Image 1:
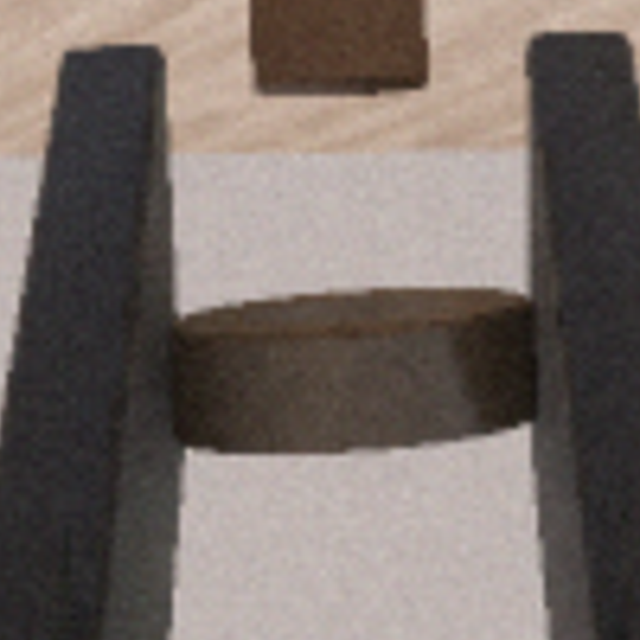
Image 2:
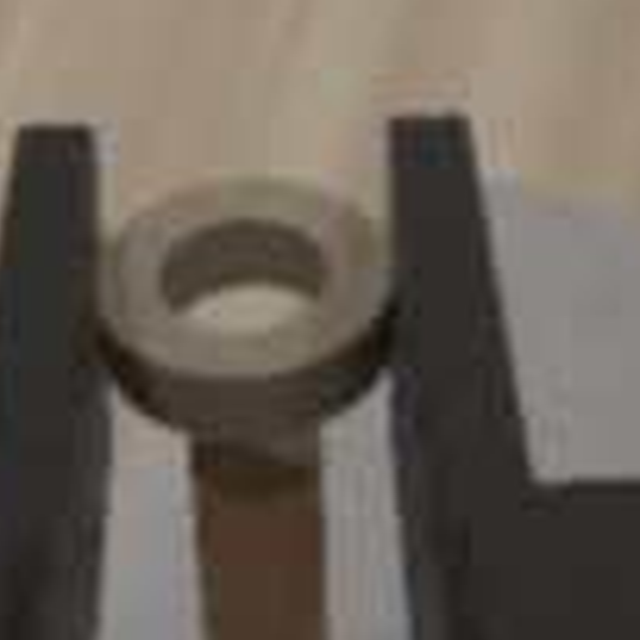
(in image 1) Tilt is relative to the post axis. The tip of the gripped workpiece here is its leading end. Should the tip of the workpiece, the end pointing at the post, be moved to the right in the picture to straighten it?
Yes
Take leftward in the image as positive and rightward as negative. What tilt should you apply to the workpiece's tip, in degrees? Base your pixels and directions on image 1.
-2°
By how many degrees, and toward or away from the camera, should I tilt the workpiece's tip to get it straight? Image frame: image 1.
9 degrees, away from the camera.
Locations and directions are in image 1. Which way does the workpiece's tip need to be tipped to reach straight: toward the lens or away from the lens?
Away from the lens, by 9°.
